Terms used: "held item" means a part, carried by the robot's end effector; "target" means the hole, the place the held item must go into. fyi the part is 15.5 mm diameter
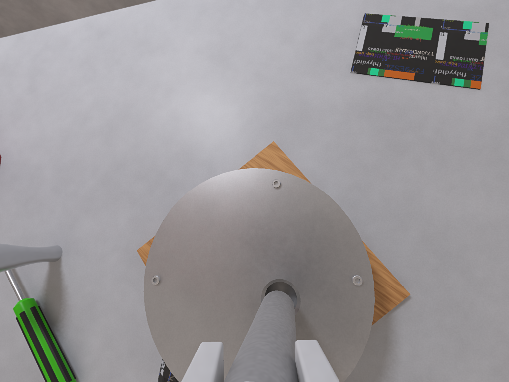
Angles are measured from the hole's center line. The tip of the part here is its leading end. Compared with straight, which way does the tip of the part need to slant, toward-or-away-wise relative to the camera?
Toward the camera
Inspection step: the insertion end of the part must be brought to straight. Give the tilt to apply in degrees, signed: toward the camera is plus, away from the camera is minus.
2°
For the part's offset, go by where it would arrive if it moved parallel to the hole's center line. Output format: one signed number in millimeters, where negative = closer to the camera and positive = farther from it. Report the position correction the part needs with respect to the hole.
-1.7
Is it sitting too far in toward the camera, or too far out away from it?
Too far out away from it
